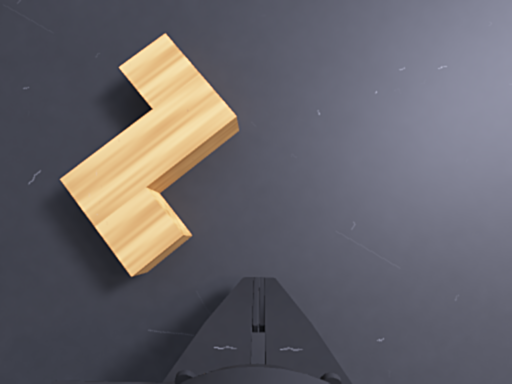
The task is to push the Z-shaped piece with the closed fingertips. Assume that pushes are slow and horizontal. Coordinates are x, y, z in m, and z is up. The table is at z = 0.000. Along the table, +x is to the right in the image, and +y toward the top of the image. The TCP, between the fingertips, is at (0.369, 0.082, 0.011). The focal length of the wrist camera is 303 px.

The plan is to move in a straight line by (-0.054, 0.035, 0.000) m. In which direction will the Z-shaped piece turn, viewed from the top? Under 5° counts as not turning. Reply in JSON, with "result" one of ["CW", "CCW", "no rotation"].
{"result": "CW"}

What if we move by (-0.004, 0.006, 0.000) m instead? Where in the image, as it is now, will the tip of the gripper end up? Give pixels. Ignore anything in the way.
(250, 267)

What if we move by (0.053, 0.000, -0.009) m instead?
(369, 277)

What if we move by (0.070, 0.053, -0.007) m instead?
(400, 168)

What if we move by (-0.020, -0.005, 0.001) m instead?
(213, 291)
